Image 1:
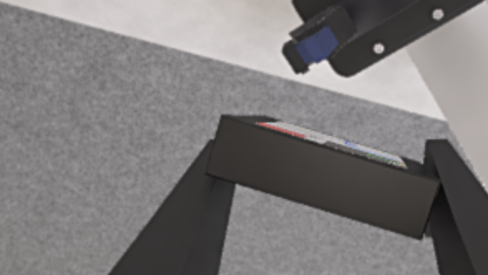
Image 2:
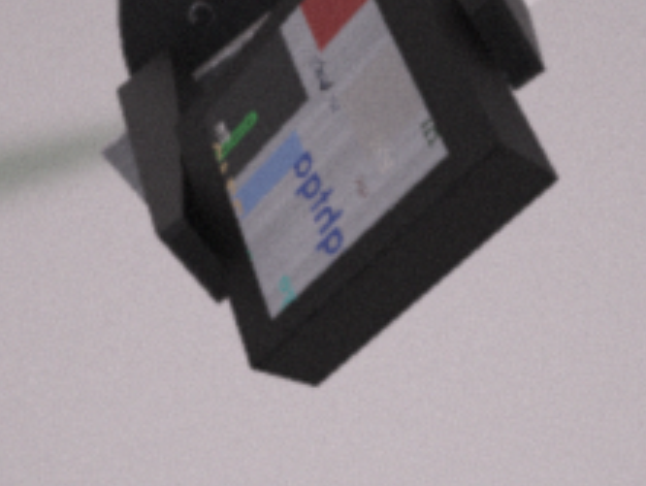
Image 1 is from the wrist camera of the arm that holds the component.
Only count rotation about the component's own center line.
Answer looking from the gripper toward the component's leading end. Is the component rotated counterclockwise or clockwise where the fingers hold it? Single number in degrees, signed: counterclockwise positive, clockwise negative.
-17
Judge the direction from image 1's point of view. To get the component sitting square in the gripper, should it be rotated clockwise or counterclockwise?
counterclockwise
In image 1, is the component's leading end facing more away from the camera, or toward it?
away
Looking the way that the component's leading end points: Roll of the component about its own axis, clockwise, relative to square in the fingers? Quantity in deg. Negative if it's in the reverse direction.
17
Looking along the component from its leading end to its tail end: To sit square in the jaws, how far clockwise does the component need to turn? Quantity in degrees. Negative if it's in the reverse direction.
17
